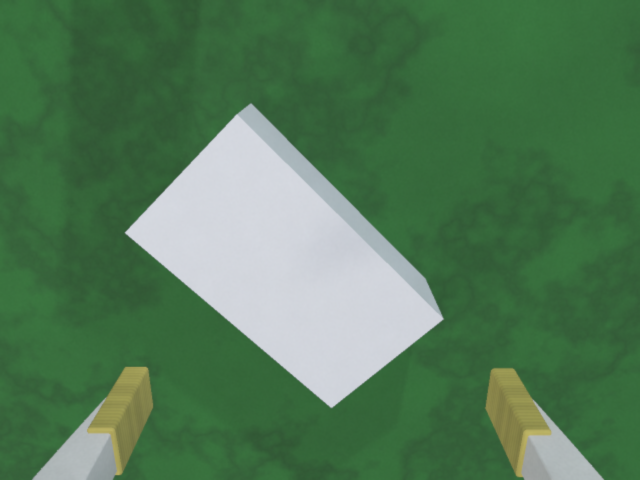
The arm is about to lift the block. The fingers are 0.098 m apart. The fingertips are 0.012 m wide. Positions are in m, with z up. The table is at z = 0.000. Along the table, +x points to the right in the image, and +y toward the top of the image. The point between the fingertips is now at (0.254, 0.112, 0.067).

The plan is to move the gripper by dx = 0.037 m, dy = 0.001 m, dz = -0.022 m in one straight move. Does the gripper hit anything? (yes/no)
no

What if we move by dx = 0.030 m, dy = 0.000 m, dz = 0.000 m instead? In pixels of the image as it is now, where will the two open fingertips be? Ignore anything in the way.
(255, 387) and (591, 389)

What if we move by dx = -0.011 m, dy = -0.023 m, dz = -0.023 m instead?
(148, 401) and (429, 402)

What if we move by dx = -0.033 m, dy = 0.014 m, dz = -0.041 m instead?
(90, 283) and (364, 284)
